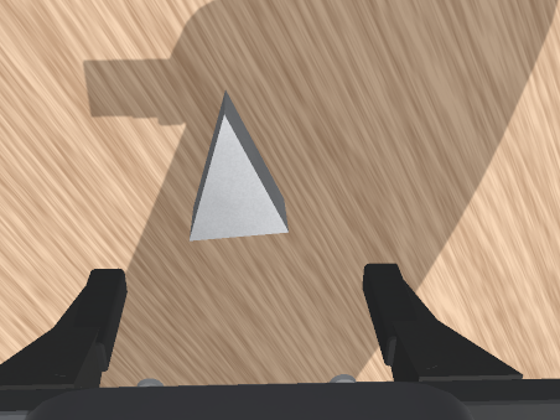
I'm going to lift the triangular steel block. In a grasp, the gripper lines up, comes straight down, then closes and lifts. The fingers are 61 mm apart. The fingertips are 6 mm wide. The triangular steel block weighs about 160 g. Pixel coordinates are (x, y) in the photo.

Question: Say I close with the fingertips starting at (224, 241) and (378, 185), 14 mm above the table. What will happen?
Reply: It slips out as the fingers close.
